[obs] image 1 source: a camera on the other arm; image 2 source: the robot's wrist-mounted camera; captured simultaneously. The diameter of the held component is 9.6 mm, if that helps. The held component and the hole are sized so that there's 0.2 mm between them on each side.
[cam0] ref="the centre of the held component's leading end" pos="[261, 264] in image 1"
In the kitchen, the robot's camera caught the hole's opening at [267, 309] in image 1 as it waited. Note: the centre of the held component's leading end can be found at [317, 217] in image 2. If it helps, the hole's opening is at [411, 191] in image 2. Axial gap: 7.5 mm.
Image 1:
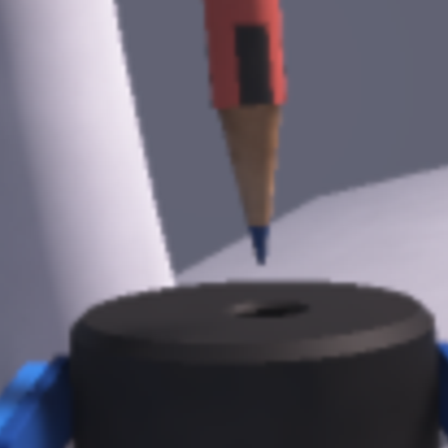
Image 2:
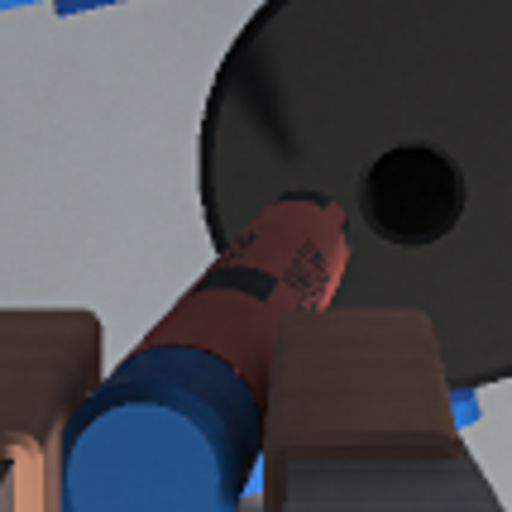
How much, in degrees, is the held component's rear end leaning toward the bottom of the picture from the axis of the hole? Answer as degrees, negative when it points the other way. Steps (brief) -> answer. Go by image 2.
Leading end at [317, 217]
50 mm back along its center line: [275, 279]
If it were straight, that would be at [299, 300]
The difference has a component of 20.1 px toward the top of the picture
At about 11.88 px/mm, that's 20.1 / 11.88 = 1.7 mm
Its rear end leans asin(1.7 / 50) = 2° that way, so its leading end points toward the bottom of the picture
Answer: -2
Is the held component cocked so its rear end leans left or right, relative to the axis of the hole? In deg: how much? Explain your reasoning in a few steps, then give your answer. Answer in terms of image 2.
Leading end at [317, 217]
50 mm back along its center line: [275, 279]
If it were straight, that would be at [299, 300]
The difference has a component of 23.6 px left
At about 11.98 px/mm, that's 23.6 / 11.98 = 2.0 mm
Its rear end leans asin(2.0 / 50) = 2° that way, so its leading end points right
Answer: 2° left
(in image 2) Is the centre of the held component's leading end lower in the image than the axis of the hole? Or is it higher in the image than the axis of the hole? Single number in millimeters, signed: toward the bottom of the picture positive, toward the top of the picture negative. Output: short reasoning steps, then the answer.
Leading end at [317, 217], hole at [411, 191]
Gap along the axis ≈ 7.5 mm
Pushed straight in, it lands at [319, 207]
Its miss has a component of 16.2 px toward the bottom of the picture
Scale that way ≈ 9.11 px/mm
Offset = 16.2 / 9.11 = 1.8 mm
Answer: 1.8
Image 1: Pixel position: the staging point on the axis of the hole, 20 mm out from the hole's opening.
[262, 163]
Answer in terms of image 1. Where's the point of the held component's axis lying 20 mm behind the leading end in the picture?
[249, 108]
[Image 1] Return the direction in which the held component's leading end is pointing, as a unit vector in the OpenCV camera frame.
[0.08, 1.00, -0.01]
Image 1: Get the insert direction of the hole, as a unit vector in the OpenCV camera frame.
[0.04, 1.00, -0.04]
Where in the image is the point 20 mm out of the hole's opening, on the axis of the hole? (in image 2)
[413, 217]
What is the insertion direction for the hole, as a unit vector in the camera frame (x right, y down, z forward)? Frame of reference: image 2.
[0.03, -0.07, 1.00]
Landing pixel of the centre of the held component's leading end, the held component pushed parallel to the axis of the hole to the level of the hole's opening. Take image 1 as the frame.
[264, 324]
